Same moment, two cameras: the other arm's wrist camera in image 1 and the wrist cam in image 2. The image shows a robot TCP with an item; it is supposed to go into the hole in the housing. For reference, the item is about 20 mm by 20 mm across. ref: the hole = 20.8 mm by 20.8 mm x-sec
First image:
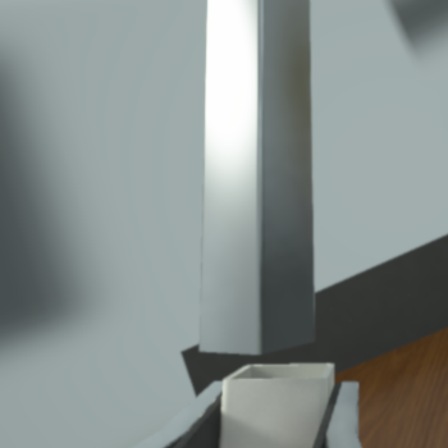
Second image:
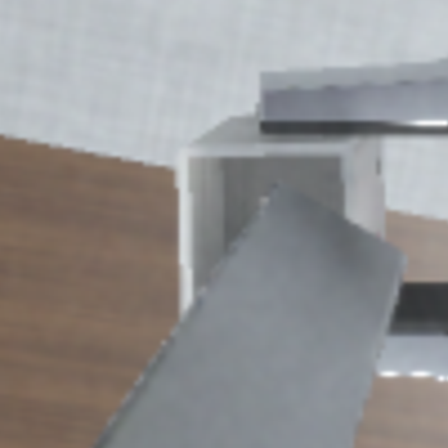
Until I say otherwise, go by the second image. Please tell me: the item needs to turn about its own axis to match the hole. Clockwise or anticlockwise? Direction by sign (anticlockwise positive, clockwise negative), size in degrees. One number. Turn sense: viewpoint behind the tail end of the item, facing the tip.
31.7
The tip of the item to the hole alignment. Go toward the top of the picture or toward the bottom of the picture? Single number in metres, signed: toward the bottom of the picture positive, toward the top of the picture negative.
-0.0048
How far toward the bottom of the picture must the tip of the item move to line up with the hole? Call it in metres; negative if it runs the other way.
-0.0048
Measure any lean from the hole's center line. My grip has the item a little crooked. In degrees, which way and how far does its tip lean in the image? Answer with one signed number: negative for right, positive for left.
2.5°
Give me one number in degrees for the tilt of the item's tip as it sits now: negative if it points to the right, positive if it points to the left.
+2.5°
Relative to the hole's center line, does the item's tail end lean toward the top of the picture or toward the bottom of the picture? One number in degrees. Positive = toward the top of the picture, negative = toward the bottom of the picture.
-1.9
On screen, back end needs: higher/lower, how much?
Higher, 1.9°
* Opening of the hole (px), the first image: (283, 371)
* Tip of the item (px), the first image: (259, 345)
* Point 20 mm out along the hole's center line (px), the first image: (286, 289)
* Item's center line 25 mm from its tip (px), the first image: (259, 241)
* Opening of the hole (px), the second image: (267, 234)
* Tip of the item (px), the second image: (305, 284)
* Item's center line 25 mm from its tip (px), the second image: (276, 343)
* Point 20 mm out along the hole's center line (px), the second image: (235, 269)
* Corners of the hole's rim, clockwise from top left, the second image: (188, 157), (342, 154), (347, 311), (192, 313)
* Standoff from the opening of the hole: 0.0068 m
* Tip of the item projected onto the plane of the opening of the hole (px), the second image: (315, 271)
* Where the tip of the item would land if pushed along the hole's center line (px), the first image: (257, 375)
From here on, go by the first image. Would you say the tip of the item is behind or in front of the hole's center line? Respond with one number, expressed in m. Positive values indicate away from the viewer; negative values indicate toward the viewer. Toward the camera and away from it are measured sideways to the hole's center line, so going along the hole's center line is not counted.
-0.0051
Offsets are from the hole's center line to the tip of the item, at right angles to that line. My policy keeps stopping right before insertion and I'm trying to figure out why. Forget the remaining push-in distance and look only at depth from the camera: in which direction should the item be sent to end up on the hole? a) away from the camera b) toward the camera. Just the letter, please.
a
